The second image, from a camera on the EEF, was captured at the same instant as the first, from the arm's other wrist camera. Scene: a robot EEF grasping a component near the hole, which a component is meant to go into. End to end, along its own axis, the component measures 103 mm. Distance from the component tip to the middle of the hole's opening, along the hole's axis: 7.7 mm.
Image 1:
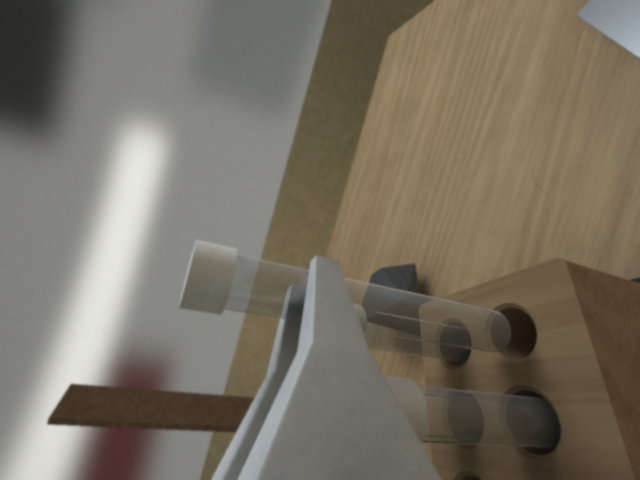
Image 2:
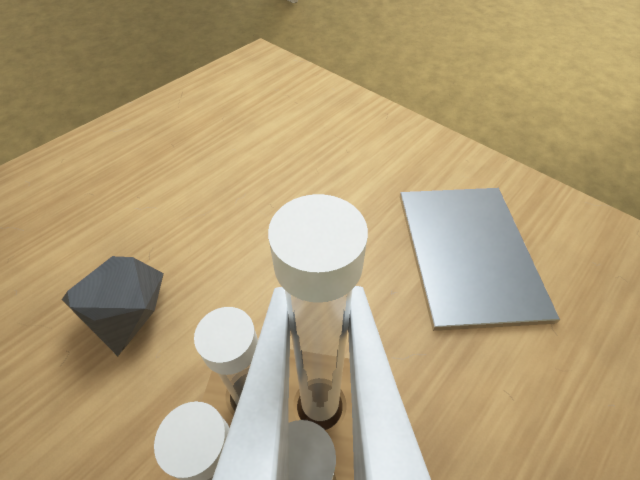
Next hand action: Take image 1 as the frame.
It's lined up and straight, so guide it straight in.
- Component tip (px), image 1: [494, 331]
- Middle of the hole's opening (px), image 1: [509, 332]
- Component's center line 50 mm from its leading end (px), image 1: [371, 308]
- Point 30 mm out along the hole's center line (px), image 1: [443, 319]
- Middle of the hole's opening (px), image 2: [319, 405]
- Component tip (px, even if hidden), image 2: [320, 401]
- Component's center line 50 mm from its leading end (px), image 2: [319, 350]
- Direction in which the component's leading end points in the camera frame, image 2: [0.00, 0.61, 0.79]
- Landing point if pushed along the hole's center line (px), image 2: [320, 407]
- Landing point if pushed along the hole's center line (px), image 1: [510, 334]
